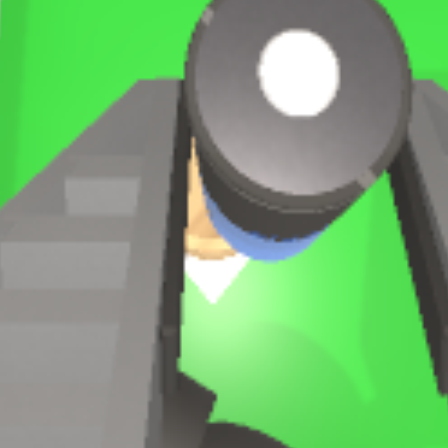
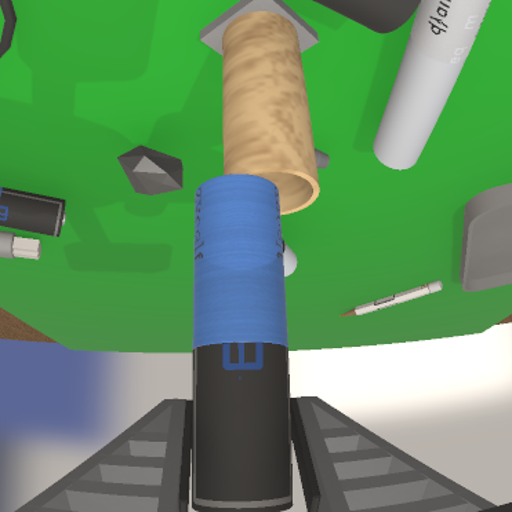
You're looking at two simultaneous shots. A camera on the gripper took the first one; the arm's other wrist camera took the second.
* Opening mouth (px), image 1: (210, 159)
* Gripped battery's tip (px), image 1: (267, 182)
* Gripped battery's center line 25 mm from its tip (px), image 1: (275, 153)
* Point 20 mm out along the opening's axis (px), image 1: (209, 139)
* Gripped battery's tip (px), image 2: (236, 193)
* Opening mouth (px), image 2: (271, 194)
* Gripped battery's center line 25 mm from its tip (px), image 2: (239, 305)
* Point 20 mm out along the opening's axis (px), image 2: (276, 277)
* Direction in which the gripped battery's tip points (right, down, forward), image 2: [0.00, -0.87, 0.49]
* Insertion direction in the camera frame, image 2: [0.01, -0.86, 0.52]
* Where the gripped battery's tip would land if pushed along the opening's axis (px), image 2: (236, 187)
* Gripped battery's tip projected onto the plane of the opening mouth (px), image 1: (267, 183)
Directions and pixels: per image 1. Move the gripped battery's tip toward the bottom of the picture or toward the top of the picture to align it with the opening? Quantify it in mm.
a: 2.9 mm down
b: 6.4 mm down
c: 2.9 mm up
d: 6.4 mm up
c
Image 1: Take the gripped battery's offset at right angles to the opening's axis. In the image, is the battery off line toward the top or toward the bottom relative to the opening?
Toward the bottom
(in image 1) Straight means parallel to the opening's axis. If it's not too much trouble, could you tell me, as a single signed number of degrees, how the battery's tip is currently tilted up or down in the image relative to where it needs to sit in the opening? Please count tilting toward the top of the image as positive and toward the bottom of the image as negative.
-2°
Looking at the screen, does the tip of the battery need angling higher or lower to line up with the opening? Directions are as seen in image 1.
Higher
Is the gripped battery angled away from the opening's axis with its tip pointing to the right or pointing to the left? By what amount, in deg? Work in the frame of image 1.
1° right
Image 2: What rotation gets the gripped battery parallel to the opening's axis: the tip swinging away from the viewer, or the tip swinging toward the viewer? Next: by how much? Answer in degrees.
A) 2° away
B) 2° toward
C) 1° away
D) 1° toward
A
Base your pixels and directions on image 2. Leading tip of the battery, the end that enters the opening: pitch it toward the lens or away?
Away
